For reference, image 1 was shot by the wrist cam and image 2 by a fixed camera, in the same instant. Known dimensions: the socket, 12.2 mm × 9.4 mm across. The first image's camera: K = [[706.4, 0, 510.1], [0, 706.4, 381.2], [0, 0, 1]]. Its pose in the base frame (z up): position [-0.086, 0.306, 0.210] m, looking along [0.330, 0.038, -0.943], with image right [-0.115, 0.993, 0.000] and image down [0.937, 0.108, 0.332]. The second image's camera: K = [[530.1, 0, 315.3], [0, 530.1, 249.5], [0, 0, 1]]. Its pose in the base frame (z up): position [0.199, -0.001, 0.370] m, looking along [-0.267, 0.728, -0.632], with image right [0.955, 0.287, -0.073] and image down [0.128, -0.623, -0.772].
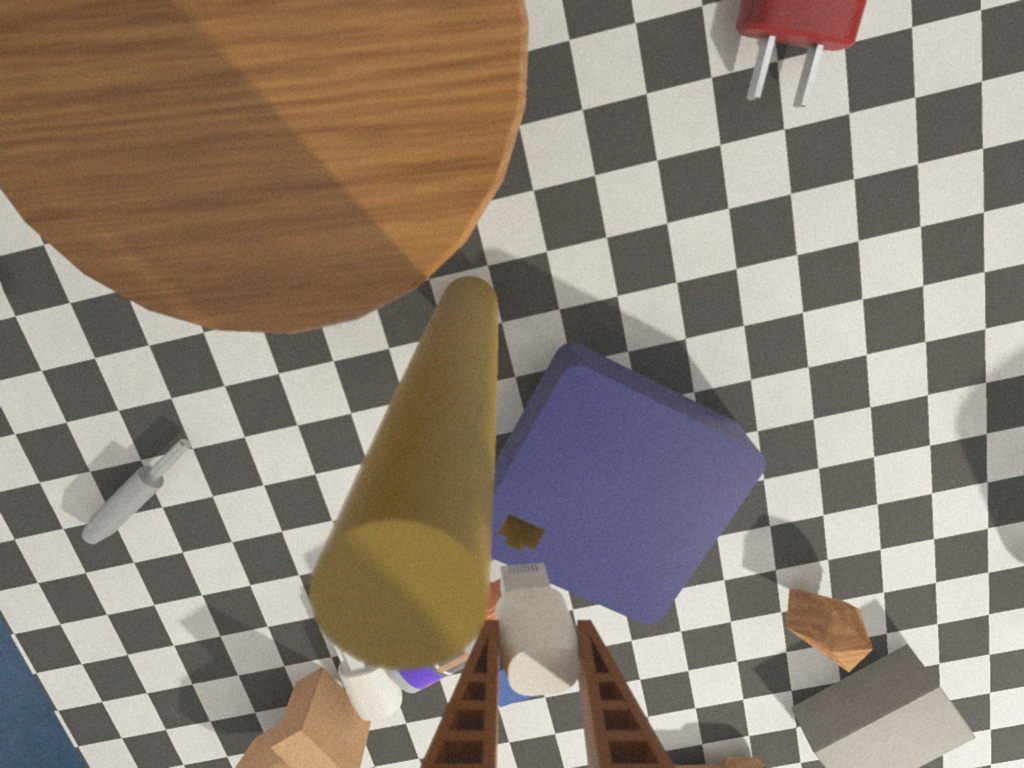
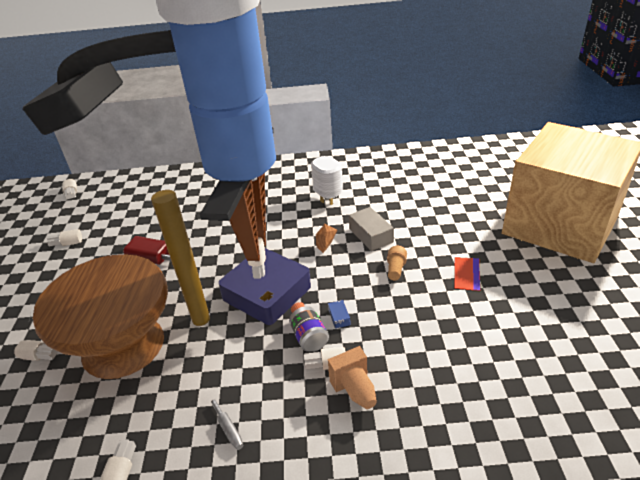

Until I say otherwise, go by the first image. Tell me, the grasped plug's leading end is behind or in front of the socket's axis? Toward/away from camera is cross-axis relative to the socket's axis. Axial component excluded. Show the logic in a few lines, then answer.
The first image: leading end at (521, 574), socket at (521, 531)
The second image: leading end at (258, 274), socket at (266, 296)
Let g be the gap along the axis, d the offset away from the first image's camera, and s the offset to the right in the first image
s ≈ -0.3 mm
In the first image it looks 11.1 mm out along the axis: 0.52 g + 0.85 d = 11.1
In the second image it looks 20.3 mm out along the axis: 0.73 g - 0.23 d + 0.65 s = 20.3
Solving: g = 27.0 mm, d = -3.5 mm
Answer: in front
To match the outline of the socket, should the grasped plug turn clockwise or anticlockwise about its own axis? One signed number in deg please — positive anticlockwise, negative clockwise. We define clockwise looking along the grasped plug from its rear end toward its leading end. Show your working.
Across its leading end, its midline runs from (500, 576) to (543, 572)
Matched to the socket, that would run from (502, 567) to (541, 581)
So it's rolled about 27° anticlockwise
Answer: -27
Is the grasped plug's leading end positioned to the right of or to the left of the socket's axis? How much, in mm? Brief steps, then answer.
Leading end at (521, 574), socket at (521, 531)
Gap along the axis ≈ 27.0 mm
Pushed straight in, it lands at (520, 521)
Its miss has a component of 0.9 px to the left
Scale that way ≈ 3.31 px/mm
Offset = 0.9 / 3.31 = 0.3 mm
Answer: 0.3 mm left
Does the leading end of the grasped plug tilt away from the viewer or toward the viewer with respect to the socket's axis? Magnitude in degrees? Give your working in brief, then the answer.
If it were straight, the grasped plug would be seen about 35° from end-on
It's seen about 36° from end-on
Its rear end leans 36 - 35 = 1° away from the viewer, so its leading end points toward the viewer
Answer: 1° toward
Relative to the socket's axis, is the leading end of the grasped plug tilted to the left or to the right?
left
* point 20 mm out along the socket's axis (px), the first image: (522, 570)
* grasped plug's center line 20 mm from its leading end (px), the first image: (533, 624)
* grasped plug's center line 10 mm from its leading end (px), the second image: (257, 265)
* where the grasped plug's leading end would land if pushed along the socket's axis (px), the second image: (262, 296)
